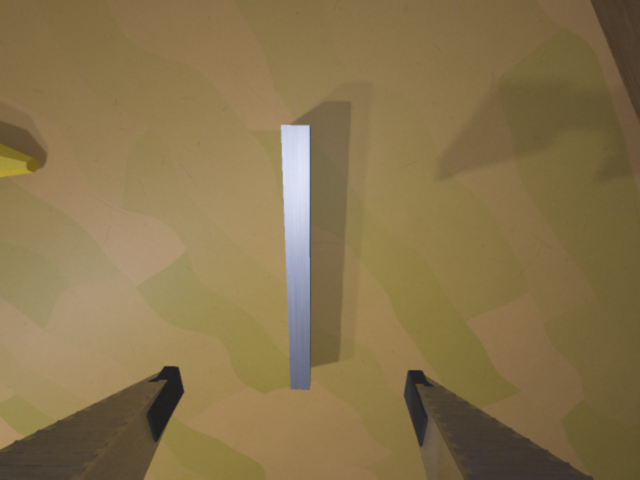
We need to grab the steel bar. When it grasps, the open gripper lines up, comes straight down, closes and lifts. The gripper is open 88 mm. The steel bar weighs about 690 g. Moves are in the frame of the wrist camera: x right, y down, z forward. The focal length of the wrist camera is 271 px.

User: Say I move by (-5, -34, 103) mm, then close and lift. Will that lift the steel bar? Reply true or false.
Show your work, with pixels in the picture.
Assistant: Open fingertips: (243, 267) and (356, 268)
Their height above the table: 11 mm
Way in: clear.
The fingers overlap it by 14 mm from their tips.
Width at the pads: 16 mm
Once gripped, the pads press on it head-on.
Weight: about 690 g
Center of mass: (299, 274), 5 mm horizontally from the middle of where it's gripped
The pads can hold that.
Answer: true
